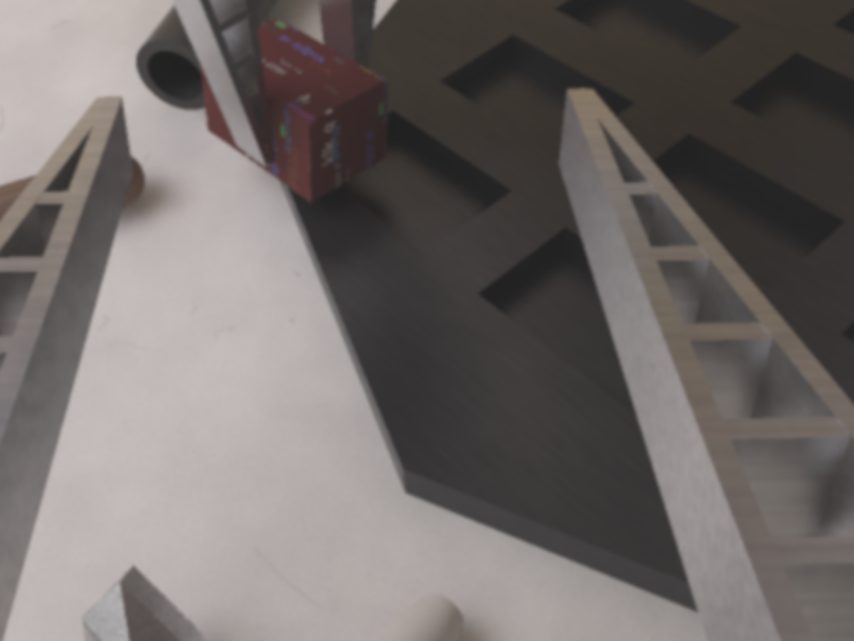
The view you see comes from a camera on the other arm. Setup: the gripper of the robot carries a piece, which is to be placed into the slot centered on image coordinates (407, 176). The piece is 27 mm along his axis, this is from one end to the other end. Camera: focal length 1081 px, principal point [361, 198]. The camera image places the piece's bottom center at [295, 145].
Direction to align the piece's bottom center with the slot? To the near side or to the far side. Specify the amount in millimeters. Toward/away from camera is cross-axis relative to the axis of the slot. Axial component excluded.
near side, 15.3 mm
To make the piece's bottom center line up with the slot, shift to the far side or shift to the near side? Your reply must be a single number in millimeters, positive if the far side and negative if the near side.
-15.3
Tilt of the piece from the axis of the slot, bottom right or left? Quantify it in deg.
left, 6 deg
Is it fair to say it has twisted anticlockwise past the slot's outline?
Yes
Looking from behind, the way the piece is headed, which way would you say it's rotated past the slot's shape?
Counterclockwise.
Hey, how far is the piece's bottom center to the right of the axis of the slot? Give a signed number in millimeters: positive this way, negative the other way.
-31.3
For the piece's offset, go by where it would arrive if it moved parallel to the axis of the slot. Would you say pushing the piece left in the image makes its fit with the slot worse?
Yes
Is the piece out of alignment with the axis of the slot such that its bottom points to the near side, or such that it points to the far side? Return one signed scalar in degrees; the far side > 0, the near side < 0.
-5
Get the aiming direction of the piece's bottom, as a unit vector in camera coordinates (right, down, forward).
[-0.01, 0.77, 0.64]
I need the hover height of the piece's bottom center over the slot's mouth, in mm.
3.3 mm
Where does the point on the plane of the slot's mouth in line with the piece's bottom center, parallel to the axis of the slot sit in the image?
[296, 153]
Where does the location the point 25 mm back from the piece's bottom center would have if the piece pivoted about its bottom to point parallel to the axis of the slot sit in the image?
[284, 78]
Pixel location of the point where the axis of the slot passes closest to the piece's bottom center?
[407, 168]
